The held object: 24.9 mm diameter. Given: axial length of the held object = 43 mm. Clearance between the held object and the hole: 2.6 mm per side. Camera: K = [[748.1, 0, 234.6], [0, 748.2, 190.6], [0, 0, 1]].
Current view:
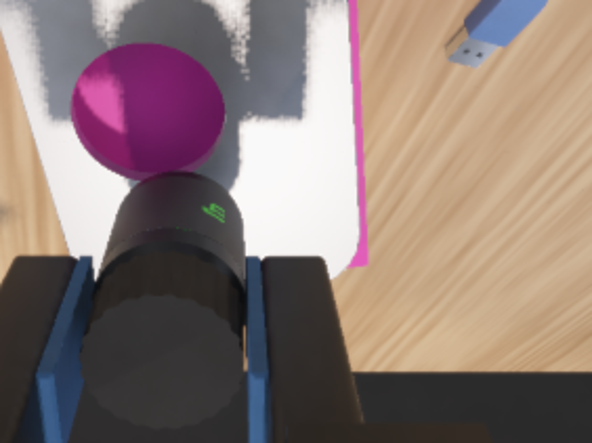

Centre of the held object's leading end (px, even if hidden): (180, 225)
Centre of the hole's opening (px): (148, 116)
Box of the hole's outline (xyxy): [71, 42, 225, 182]
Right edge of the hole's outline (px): (224, 127)
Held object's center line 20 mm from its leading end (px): (173, 279)
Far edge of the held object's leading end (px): (173, 271)
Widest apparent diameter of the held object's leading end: 107 px
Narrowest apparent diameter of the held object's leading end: 95 px
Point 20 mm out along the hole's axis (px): (138, 167)
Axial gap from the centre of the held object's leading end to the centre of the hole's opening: 12.0 mm
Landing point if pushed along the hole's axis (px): (183, 192)
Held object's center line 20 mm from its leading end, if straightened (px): (174, 291)
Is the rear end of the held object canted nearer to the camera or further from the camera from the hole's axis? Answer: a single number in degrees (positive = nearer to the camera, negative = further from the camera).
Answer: 7
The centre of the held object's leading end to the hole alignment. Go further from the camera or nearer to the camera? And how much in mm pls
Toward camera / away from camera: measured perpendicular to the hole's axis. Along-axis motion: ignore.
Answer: Nearer, 16.5 mm
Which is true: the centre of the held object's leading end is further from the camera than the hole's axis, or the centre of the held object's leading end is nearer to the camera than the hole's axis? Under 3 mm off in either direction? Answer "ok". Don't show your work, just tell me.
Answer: Further
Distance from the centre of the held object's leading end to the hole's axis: 18.8 mm
